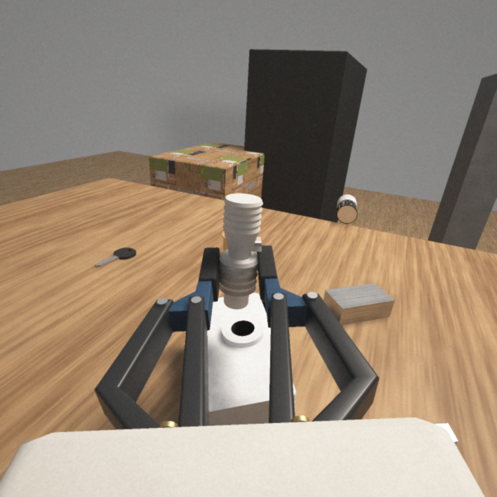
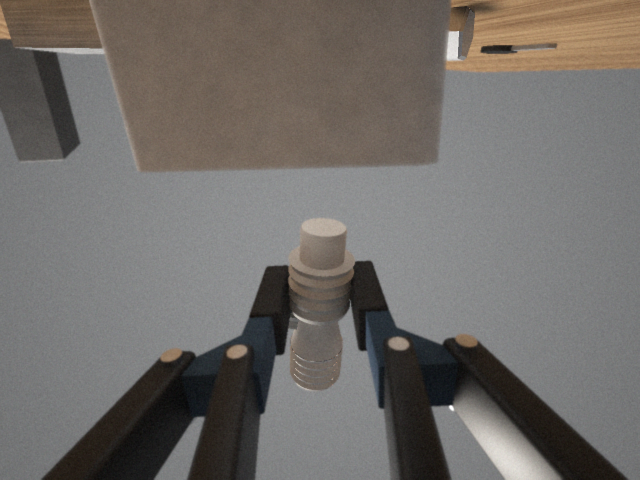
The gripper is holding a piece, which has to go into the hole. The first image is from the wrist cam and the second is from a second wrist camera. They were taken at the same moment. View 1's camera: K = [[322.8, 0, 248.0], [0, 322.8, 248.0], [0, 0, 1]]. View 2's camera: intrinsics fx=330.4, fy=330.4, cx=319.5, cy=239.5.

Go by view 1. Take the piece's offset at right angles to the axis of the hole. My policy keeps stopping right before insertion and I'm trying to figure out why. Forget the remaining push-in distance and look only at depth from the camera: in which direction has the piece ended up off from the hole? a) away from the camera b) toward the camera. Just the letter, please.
b
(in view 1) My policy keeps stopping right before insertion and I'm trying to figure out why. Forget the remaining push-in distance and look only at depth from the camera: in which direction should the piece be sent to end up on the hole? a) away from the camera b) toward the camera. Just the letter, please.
a
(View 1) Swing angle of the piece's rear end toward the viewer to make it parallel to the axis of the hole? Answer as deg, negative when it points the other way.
+2
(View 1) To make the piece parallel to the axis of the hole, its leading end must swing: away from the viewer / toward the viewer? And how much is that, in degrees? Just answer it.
2 degrees away
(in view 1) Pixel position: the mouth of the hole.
(242, 328)
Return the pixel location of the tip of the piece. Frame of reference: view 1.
(236, 302)
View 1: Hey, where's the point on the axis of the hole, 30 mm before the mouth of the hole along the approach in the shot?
(240, 289)
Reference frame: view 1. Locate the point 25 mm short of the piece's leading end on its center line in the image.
(238, 265)
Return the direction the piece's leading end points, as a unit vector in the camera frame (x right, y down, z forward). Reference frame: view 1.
[-0.08, 0.91, 0.41]
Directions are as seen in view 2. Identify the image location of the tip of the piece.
(323, 226)
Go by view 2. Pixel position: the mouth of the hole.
(308, 143)
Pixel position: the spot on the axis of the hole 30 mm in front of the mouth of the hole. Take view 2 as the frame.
(315, 234)
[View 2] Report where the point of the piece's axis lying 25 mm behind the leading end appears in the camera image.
(319, 291)
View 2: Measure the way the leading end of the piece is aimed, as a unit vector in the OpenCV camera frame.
[0.05, -0.89, -0.45]
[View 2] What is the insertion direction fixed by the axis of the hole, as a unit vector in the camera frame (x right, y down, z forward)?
[-0.06, -0.91, -0.41]
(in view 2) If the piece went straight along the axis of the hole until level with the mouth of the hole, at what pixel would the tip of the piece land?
(319, 146)
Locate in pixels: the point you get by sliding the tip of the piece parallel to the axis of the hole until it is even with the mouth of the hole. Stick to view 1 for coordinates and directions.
(237, 334)
